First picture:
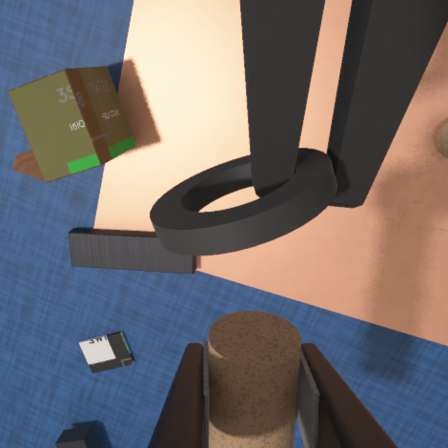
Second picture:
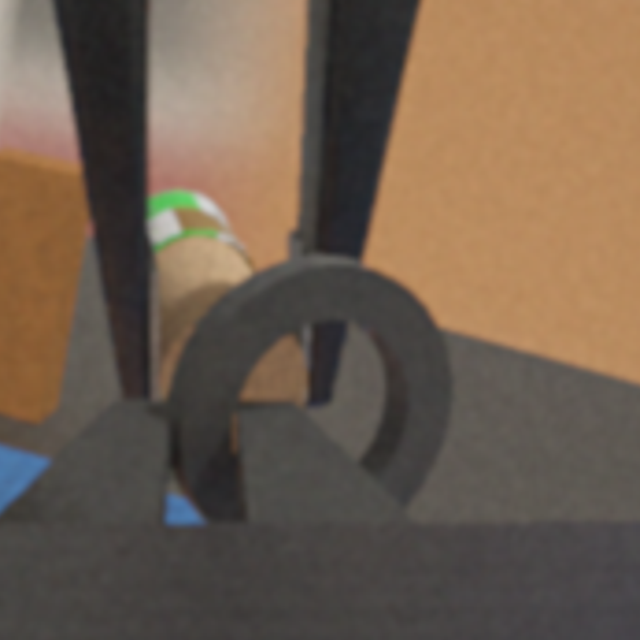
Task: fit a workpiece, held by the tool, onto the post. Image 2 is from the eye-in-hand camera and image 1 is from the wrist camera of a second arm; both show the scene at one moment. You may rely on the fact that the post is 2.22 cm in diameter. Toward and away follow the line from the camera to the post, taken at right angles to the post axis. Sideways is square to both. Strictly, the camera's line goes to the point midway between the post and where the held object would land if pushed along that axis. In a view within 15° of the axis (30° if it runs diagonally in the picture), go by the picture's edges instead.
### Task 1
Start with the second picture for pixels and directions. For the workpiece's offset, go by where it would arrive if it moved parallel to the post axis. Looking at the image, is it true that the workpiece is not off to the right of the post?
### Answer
No

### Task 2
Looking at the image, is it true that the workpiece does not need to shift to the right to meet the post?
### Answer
Yes

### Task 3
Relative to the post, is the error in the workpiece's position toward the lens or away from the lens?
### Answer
Toward the lens

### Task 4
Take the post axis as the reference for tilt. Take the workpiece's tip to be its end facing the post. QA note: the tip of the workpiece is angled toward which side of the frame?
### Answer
Left

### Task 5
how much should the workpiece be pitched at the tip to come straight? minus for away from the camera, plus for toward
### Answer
-8°

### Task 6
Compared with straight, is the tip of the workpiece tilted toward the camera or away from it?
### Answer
The tip is tilted 8° toward the camera.
